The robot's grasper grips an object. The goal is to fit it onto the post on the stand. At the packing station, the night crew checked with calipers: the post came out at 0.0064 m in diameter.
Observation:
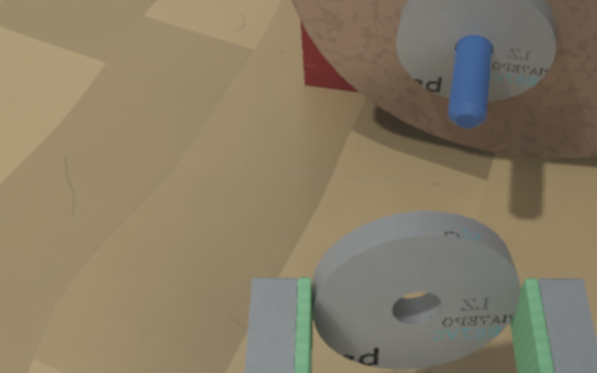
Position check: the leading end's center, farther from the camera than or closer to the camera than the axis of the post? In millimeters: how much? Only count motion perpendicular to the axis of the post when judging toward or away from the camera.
Closer, 1.9 mm

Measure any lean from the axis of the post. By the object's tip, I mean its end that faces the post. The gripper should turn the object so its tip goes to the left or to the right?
So the tip goes to the right.

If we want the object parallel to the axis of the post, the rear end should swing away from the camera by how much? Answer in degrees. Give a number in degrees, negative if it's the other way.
13

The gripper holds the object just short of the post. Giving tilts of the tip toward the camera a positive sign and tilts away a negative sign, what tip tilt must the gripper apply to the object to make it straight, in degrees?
+13°
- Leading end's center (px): (412, 282)
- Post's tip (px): (466, 121)
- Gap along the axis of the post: 32.0 mm
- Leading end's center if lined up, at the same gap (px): (448, 293)
